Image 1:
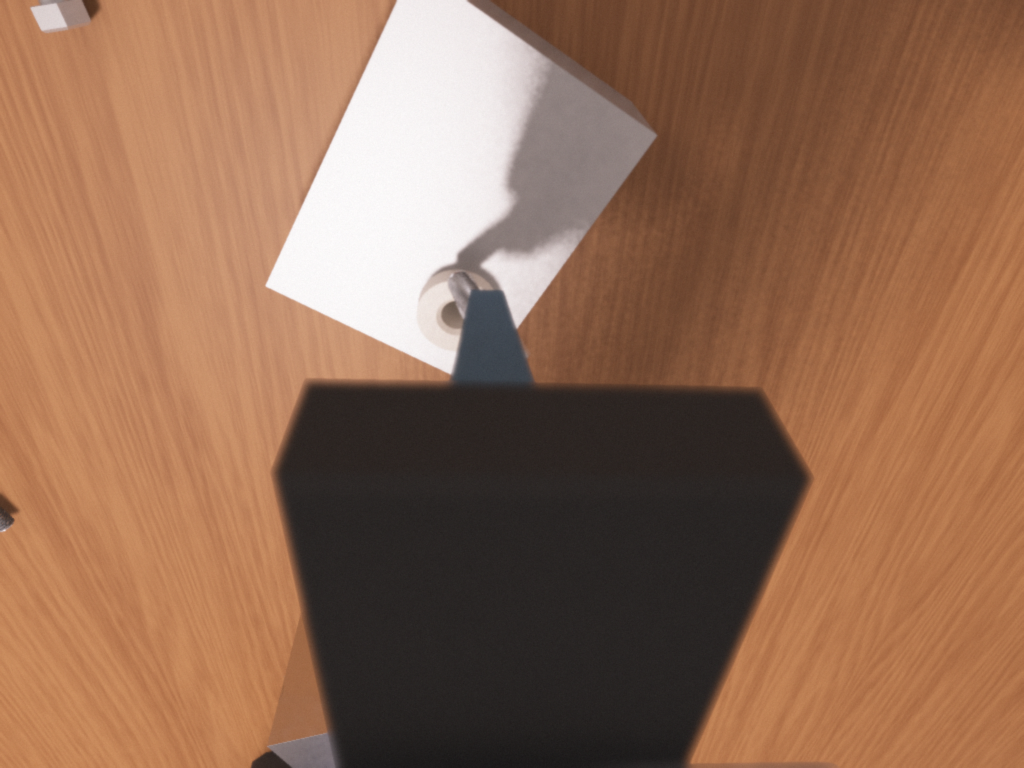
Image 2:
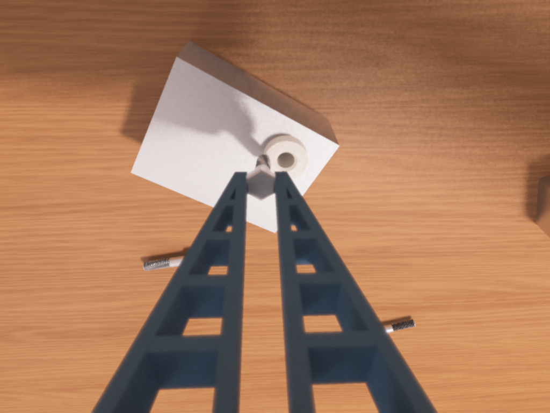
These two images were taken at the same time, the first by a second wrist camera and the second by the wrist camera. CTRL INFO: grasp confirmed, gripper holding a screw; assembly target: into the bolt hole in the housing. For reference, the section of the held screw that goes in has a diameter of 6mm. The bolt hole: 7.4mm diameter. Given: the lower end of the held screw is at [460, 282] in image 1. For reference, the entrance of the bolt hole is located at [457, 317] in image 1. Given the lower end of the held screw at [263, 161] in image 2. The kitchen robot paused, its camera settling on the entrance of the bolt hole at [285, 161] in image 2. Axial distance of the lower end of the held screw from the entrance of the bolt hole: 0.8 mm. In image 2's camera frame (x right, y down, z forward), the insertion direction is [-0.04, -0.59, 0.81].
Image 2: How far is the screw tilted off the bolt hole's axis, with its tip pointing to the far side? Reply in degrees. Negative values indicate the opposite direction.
+15
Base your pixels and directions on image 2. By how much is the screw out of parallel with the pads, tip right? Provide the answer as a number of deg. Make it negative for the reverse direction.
+2
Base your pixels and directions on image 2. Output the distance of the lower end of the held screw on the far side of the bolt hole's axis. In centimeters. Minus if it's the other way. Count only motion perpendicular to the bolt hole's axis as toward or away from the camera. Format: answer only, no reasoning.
-0.1
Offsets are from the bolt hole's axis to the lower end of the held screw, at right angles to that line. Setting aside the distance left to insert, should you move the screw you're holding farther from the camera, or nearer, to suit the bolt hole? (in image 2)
Farther
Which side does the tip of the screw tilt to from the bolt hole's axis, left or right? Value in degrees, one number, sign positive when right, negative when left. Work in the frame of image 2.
+1
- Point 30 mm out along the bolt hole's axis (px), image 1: [452, 397]
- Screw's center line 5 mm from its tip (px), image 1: [465, 292]
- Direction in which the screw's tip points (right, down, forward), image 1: [-0.29, -0.54, 0.79]
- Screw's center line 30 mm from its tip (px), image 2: [261, 183]
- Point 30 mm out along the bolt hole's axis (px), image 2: [291, 203]
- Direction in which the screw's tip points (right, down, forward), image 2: [0.00, -0.36, 0.93]
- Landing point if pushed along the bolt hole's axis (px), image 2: [263, 160]
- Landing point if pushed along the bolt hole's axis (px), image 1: [460, 280]
